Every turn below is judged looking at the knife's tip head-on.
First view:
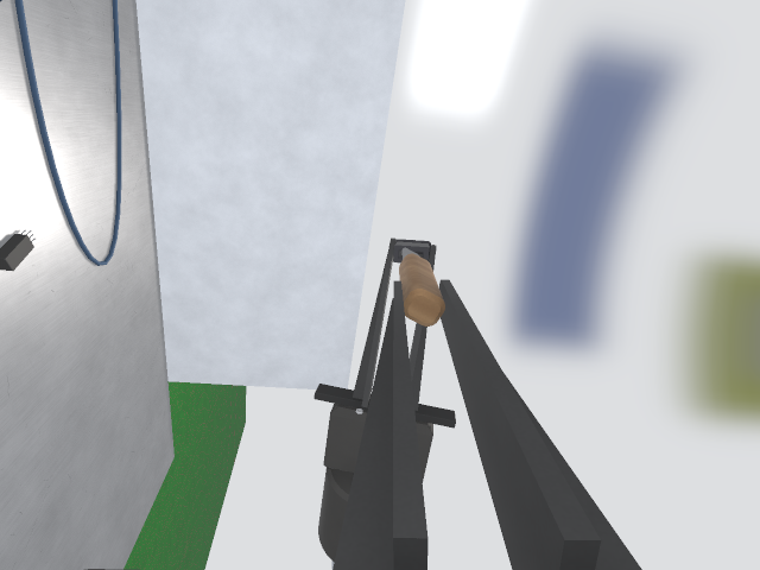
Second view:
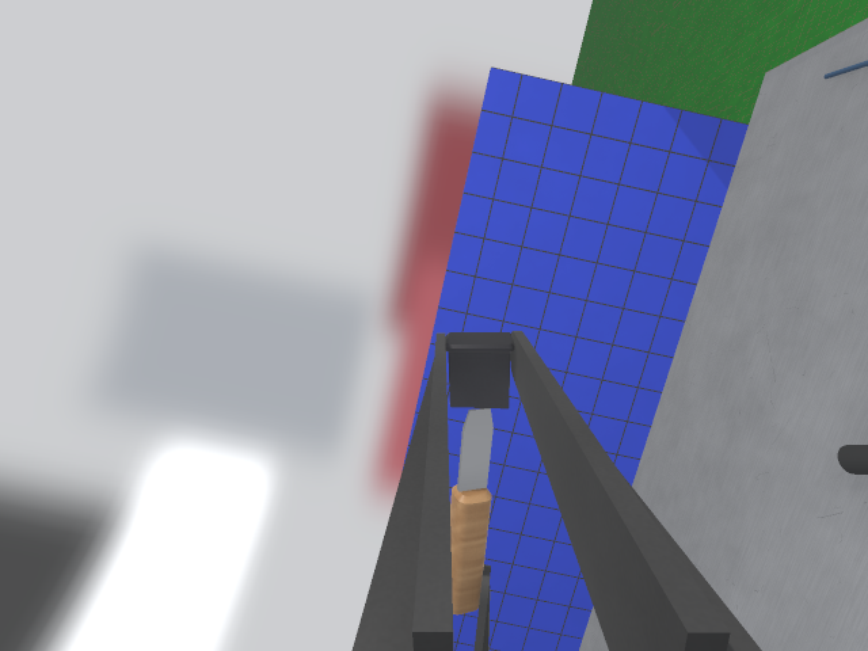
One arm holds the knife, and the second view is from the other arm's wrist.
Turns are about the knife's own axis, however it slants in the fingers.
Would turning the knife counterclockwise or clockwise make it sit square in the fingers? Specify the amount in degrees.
clockwise, 30 deg
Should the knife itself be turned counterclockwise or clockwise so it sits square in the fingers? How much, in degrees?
clockwise, 30 deg
